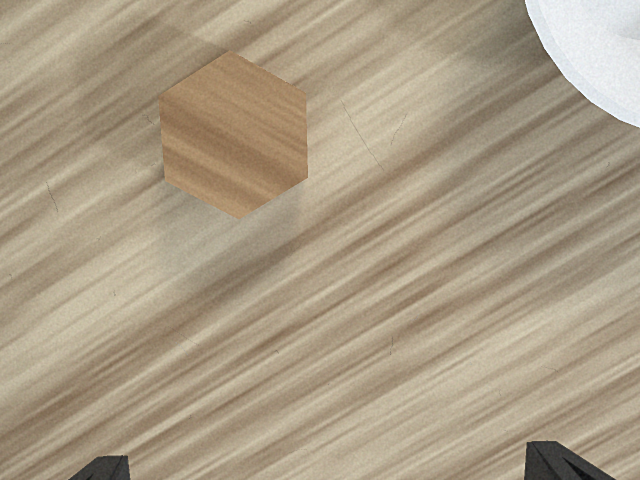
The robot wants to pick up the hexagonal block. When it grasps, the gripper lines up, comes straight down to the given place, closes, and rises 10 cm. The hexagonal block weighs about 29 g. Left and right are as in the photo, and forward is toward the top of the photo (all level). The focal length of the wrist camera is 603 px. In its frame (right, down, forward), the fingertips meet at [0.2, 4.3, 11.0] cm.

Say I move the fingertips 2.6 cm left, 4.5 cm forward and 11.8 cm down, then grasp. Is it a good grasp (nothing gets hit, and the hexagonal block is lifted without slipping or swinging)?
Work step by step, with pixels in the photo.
Open fingertips: [139, 159] and [343, 154]
Their height above the table: 0.7 cm
Way in: clear.
The fingers overlap it by 1.9 cm from their tips.
Width at the pads: 4.5 cm
Once gripped, the pads press on it head-on.
Weight: about 29 g
Center of mass: [238, 134], 0.9 cm horizontally from the middle of where it's gripped
The pads can hold that.
Answer: Yes

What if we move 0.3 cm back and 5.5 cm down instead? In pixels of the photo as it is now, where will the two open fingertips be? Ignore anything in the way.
[188, 363] and [451, 355]
